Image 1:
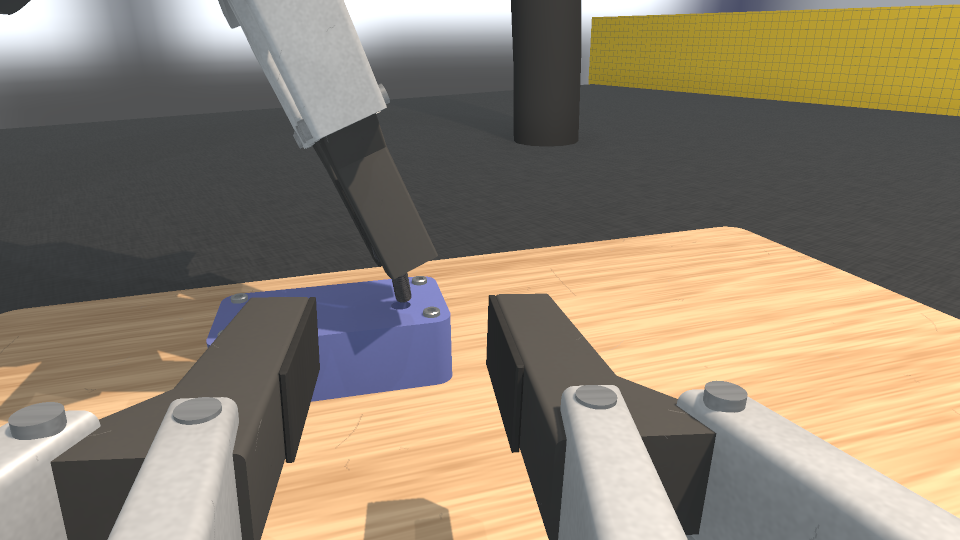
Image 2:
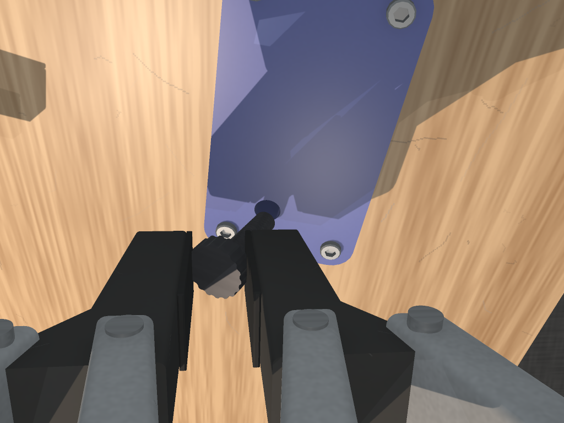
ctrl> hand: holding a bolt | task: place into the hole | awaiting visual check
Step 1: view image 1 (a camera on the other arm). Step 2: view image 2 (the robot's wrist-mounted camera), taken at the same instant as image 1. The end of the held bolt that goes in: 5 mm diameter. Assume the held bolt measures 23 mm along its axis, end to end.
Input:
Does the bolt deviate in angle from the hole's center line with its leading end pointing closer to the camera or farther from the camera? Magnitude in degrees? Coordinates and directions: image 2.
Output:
Farther, 7.5 degrees

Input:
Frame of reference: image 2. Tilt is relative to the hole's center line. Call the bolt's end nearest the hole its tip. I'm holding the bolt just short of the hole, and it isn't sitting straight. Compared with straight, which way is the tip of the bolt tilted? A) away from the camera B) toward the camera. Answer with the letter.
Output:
A

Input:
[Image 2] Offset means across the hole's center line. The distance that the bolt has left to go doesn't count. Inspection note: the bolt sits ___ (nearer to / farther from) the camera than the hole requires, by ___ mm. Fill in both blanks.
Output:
Farther from, 1.0 mm

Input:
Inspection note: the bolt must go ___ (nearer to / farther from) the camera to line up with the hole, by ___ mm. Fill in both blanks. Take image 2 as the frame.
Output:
Nearer to, 1.0 mm

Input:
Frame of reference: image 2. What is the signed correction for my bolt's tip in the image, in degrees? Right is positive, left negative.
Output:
-20.4°
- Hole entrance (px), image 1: (400, 305)
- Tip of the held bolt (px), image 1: (403, 297)
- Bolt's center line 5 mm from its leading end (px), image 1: (401, 285)
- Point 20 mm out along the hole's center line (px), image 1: (396, 242)
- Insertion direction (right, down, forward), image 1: [0.01, 0.93, 0.37]
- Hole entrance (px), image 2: (267, 210)
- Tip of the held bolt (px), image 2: (265, 221)
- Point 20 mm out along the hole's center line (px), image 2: (255, 272)
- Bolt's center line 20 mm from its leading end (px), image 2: (220, 265)
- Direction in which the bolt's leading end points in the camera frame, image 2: [0.41, -0.42, 0.81]
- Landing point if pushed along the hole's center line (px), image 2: (266, 214)
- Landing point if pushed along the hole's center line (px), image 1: (404, 304)

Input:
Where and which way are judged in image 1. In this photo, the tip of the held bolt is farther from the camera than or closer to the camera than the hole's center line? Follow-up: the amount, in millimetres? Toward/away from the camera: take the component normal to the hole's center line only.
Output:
Farther, 0.1 mm

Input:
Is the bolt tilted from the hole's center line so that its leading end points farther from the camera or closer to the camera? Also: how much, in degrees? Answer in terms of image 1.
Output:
Farther, 21.0 degrees

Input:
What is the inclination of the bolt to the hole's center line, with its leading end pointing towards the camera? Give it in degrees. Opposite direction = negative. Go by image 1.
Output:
-21.0
